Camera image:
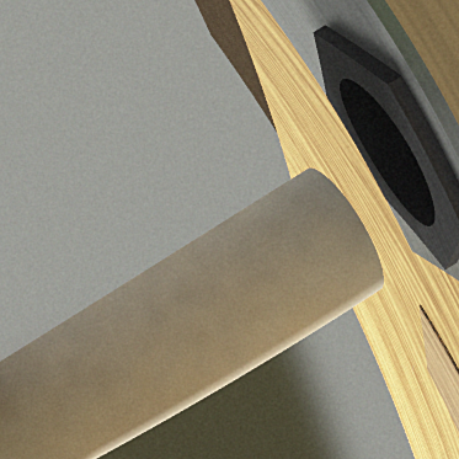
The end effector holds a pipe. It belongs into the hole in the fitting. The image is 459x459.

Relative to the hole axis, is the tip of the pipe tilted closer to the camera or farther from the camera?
Farther
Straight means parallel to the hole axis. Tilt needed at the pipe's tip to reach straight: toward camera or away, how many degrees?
Toward, 8°
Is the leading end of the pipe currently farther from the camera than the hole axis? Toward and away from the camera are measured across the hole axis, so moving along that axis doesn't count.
Yes
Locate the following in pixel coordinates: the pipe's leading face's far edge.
(329, 235)
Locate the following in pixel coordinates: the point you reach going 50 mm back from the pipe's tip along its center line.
(139, 355)
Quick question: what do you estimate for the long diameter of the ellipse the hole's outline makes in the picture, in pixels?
171 px
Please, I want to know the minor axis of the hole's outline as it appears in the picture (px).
39 px
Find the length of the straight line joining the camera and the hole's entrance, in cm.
12.0 cm
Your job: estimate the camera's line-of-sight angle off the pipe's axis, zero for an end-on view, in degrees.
75°
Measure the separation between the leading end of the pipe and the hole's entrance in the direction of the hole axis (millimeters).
12.7 mm
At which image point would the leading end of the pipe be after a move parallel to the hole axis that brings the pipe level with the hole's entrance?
(393, 198)
